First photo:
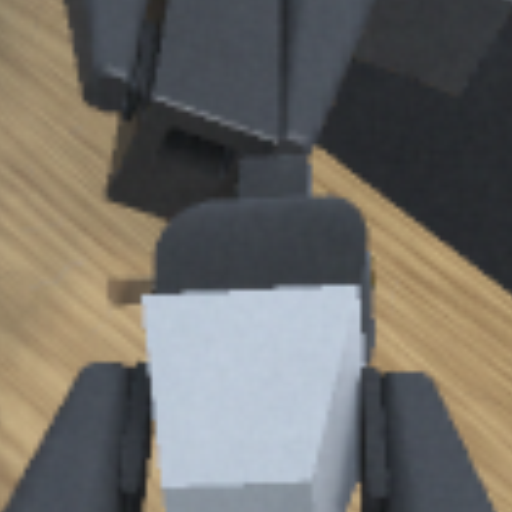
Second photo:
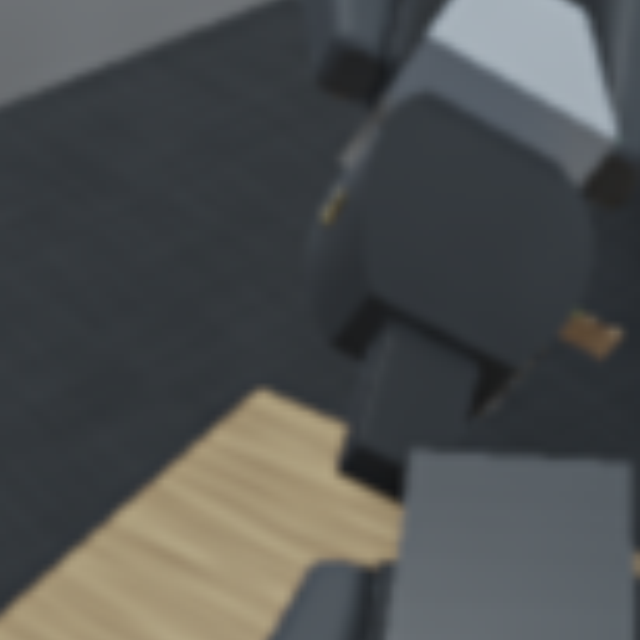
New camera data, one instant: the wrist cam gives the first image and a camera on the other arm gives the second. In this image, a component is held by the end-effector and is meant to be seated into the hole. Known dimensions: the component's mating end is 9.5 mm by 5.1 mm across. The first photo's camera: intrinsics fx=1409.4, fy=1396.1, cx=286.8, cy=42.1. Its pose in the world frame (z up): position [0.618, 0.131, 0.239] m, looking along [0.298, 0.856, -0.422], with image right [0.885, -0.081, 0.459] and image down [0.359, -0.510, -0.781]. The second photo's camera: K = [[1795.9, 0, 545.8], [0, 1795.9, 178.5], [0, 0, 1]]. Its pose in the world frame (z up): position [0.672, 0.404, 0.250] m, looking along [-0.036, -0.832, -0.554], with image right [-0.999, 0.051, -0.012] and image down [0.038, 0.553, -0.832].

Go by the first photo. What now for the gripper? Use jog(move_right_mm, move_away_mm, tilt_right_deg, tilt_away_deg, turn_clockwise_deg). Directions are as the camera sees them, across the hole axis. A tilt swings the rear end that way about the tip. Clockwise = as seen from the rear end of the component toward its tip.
jog(-11.2, -1.9, 2, 9, 29)

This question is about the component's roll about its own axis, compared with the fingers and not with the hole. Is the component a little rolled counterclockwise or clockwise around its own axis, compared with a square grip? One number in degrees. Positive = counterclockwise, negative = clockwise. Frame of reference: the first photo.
7

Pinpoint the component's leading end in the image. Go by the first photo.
(277, 171)

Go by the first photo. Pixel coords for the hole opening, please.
(196, 153)

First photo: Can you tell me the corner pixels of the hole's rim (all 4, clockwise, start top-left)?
(170, 126), (238, 150), (223, 180), (155, 156)

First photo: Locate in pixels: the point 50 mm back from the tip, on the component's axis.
(256, 387)

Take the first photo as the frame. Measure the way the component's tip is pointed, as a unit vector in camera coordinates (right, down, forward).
[0.04, -0.37, 0.93]

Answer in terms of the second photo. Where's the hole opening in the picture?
(520, 512)

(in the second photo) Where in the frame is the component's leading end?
(392, 482)

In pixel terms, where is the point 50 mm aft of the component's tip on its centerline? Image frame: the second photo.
(480, 134)

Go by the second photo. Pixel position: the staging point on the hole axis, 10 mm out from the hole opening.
(524, 437)

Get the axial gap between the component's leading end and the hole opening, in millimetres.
0.6 mm

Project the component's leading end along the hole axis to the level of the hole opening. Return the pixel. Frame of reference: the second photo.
(391, 486)

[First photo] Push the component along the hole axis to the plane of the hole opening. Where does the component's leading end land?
(277, 168)
